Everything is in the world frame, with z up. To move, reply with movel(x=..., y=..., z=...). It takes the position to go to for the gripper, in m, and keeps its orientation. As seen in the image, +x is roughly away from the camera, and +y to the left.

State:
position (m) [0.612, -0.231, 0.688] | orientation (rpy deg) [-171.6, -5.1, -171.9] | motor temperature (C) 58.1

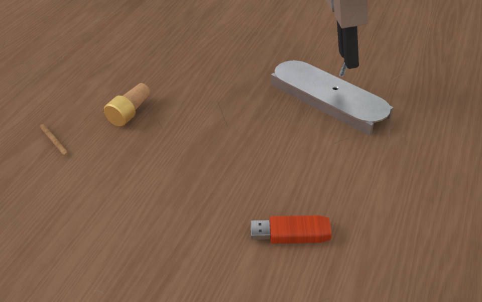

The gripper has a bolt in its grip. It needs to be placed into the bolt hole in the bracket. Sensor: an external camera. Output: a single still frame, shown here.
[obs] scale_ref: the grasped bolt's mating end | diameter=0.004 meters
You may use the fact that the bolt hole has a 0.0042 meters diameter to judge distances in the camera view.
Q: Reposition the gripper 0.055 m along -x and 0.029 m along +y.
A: movel(x=0.557, y=-0.202, z=0.688)

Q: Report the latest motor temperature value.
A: 58.1 C
